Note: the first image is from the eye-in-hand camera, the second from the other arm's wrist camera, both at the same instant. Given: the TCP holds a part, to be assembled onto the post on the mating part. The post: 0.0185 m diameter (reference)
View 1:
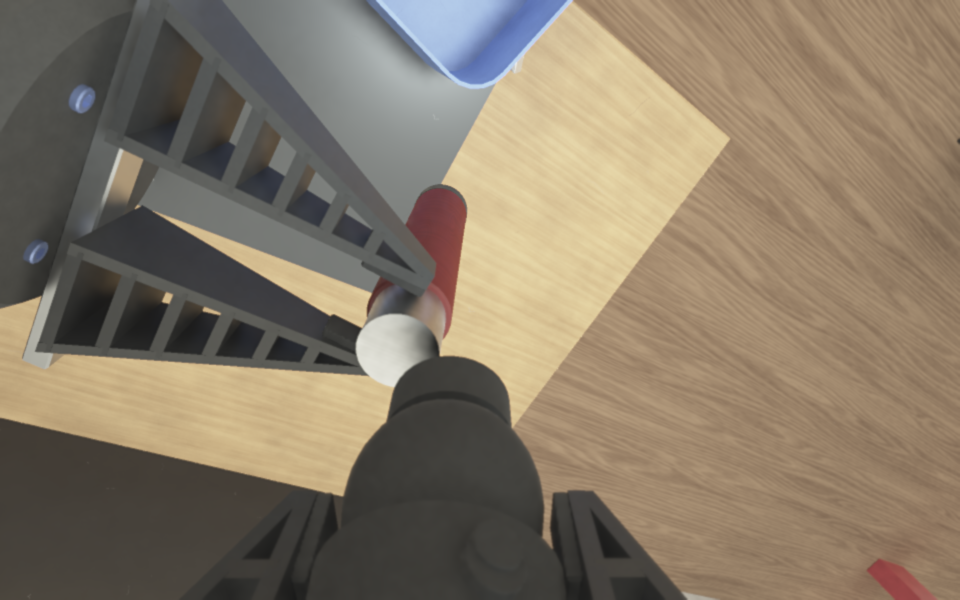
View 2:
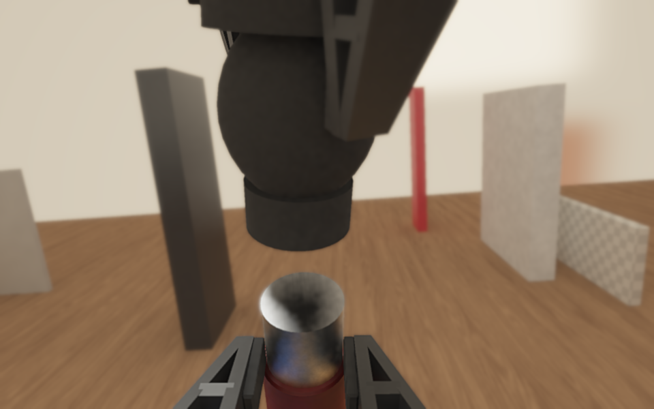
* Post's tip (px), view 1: (398, 351)
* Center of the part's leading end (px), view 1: (450, 404)
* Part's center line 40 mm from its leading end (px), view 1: (439, 579)
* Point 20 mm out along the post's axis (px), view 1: (382, 404)
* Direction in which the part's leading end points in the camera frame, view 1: [-0.01, -0.46, 0.89]
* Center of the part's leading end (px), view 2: (298, 223)
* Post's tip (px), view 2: (302, 299)
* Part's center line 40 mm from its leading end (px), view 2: (300, 39)
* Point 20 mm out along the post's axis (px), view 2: (299, 223)
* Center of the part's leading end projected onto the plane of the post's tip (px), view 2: (300, 260)
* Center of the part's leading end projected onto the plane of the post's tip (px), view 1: (453, 375)
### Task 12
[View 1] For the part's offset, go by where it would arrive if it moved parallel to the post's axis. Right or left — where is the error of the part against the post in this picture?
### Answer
Right
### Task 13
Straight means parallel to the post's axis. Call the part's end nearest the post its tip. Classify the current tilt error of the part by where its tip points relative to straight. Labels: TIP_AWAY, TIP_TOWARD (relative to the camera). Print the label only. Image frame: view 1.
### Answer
TIP_TOWARD
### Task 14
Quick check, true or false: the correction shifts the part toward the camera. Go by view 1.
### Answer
True
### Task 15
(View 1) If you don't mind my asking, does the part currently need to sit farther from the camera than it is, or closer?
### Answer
closer
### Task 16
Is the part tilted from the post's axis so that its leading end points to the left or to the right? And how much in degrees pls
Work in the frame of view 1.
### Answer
Left, 2°
